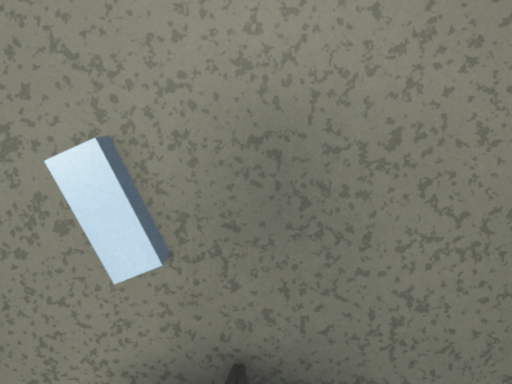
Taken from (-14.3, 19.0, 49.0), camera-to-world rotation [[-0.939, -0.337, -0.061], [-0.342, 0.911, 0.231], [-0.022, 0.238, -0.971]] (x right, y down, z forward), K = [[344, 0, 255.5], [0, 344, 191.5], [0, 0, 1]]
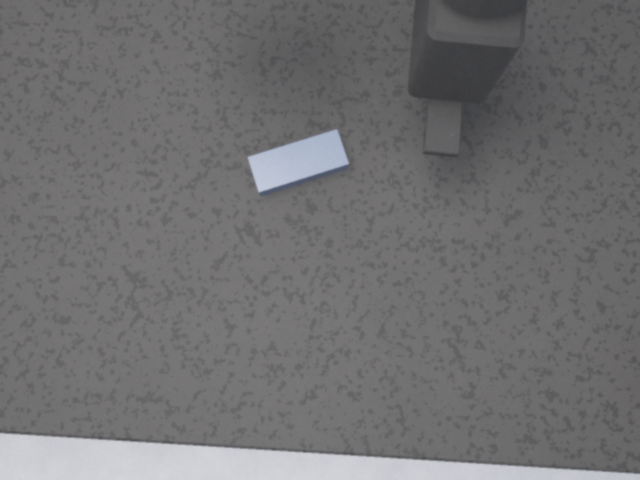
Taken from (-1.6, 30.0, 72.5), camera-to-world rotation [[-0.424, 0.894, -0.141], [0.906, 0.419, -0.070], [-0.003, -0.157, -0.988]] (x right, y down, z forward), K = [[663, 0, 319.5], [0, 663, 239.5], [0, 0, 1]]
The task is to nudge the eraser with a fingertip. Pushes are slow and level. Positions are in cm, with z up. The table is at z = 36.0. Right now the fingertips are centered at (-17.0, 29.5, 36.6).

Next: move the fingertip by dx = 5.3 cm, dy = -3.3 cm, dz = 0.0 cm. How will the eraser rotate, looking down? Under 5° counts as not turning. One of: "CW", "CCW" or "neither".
neither

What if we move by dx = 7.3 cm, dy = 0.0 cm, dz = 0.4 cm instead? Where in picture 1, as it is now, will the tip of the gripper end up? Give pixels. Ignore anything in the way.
(65, 319)
